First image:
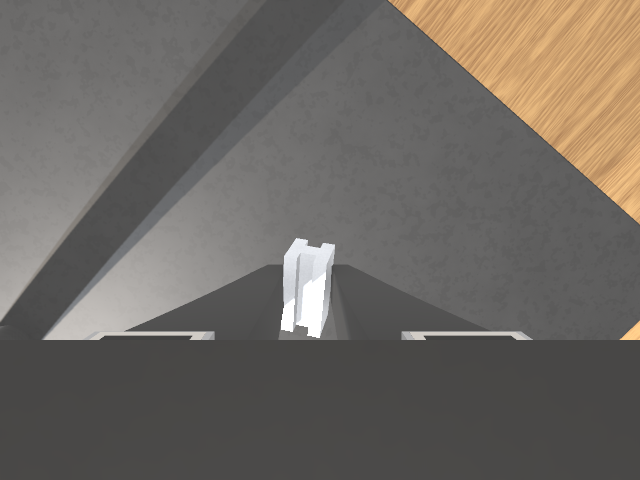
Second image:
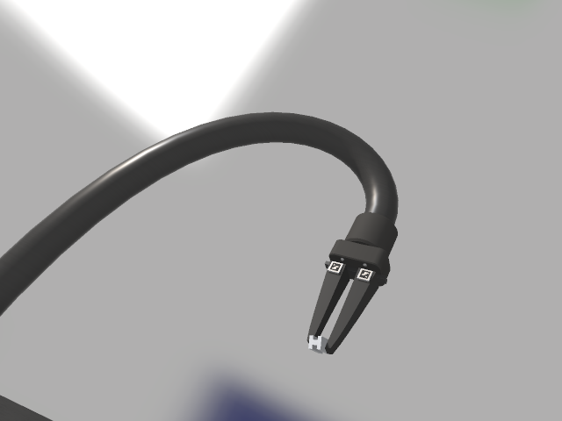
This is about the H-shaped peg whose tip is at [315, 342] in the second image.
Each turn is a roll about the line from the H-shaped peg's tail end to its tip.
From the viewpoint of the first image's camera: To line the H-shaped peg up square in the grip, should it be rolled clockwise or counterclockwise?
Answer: Counterclockwise
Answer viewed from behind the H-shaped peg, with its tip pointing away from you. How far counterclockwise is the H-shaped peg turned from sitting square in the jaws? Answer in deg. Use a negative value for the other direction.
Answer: -14.6
